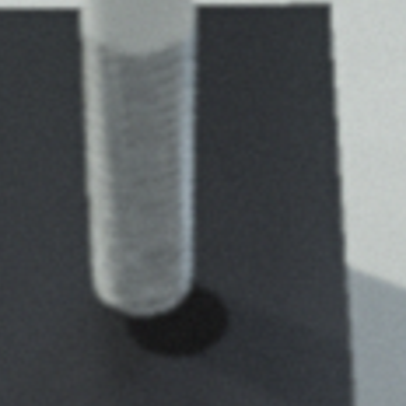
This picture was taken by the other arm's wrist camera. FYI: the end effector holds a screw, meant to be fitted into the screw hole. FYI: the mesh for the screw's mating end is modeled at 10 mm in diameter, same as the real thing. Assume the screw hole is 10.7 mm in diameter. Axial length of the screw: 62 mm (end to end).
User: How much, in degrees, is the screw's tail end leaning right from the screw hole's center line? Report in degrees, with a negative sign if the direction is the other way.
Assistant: 3

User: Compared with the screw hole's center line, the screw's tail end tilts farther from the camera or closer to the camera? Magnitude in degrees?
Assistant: 1° closer

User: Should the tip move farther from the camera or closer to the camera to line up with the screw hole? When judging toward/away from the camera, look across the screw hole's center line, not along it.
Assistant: Closer
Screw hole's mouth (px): [177, 319]
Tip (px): [142, 281]
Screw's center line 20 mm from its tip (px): [139, 129]
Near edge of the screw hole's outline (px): [180, 357]
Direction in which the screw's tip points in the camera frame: [-0.02, 0.60, 0.80]
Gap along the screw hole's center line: 2.5 mm
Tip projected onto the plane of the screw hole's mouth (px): [143, 298]
